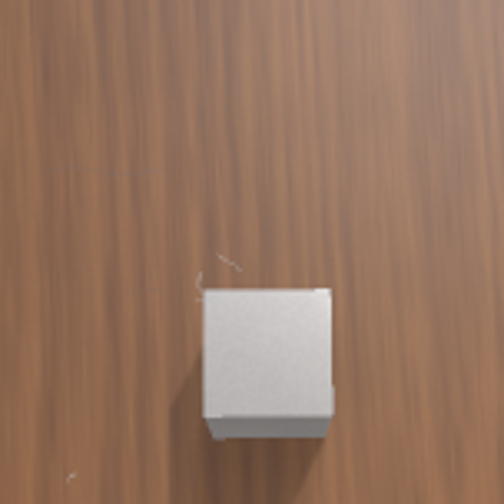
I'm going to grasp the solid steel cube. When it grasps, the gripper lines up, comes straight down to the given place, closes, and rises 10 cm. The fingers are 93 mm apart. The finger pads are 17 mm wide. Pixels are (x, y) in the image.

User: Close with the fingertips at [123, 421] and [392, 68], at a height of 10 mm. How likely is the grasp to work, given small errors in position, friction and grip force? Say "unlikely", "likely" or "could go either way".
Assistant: unlikely
